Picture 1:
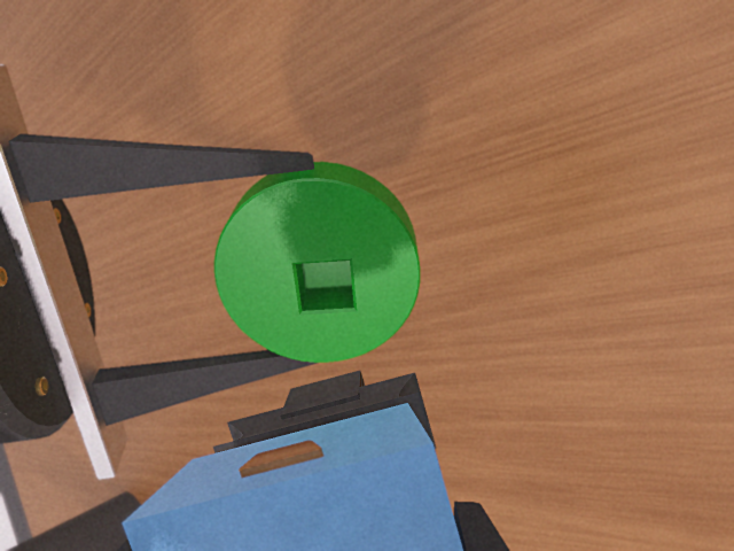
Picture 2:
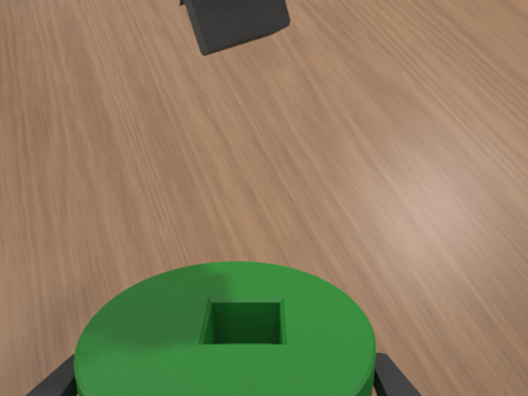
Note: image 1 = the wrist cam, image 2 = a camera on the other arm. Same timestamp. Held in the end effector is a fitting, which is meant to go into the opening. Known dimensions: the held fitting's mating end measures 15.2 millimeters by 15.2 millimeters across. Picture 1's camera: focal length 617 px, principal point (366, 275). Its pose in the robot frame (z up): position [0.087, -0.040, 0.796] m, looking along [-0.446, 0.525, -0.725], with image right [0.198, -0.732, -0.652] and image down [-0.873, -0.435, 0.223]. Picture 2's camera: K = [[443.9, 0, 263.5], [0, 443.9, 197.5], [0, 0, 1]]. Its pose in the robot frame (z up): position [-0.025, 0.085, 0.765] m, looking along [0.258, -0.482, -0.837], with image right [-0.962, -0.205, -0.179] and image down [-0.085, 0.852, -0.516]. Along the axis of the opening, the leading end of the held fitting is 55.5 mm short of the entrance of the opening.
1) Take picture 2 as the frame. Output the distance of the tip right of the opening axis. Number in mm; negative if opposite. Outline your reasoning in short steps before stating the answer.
Tip at (243, 42), opening at (244, 318)
Gap along the axis ≈ 55.5 mm
Pushed straight in, it lands at (246, 303)
Its miss has a component of 2.7 px right
Scale that way ≈ 4.58 px/mm
Offset = 2.7 / 4.58 = 0.6 mm
Answer: +0.6
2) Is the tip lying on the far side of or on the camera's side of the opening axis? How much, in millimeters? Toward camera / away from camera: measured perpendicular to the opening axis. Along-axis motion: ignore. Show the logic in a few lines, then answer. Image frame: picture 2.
Picture 2: tip at (243, 42), opening at (244, 318)
Picture 1: tip at (335, 411), opening at (325, 287)
Let g be the gap along the axis, d the offset away from picture 2's camera, and s the offset to the right in picture 2
s ≈ 0.6 mm
In picture 2 it looks 49.7 mm out along the axis: 0.83 g + 0.55 d = 49.7
In picture 1 it looks 6.0 mm across the axis (right is positive): 0.96 d + 0.28 s = 6.0
Solving: g = 55.9 mm, d = 6.1 mm
Answer: far side, 6.1 mm
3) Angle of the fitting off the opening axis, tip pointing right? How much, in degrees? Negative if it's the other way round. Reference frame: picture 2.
+17
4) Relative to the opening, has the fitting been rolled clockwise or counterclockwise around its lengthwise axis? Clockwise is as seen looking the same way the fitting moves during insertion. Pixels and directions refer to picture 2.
counterclockwise
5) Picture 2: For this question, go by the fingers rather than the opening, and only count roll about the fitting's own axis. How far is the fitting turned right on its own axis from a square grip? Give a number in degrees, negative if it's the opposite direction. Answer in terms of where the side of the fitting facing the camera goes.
+17
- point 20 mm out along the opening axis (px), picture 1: (319, 323)
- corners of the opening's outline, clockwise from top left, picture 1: (295, 265), (349, 261), (354, 309), (301, 312)
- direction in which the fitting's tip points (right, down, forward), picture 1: [0.02, -0.18, 0.98]
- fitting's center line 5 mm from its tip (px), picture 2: (235, 14)
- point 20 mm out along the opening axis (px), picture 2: (243, 231)
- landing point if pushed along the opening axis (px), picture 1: (346, 287)
